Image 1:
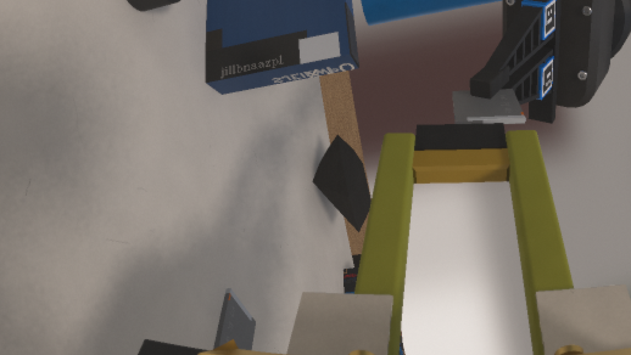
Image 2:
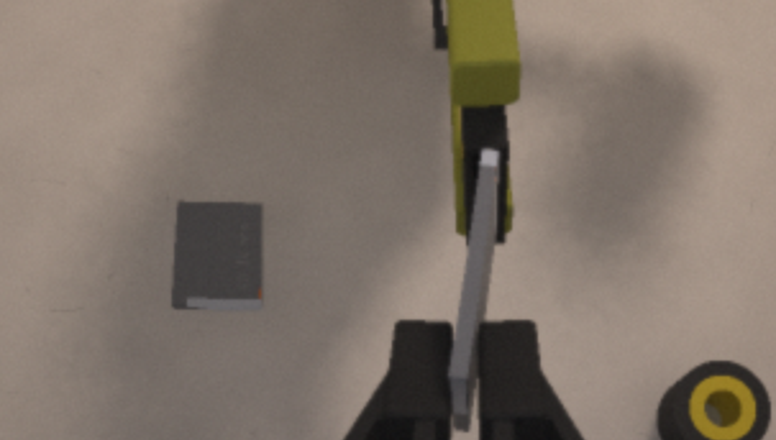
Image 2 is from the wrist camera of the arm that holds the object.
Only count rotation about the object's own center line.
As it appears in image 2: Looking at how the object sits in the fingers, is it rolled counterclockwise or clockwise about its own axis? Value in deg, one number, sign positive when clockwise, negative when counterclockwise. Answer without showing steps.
0
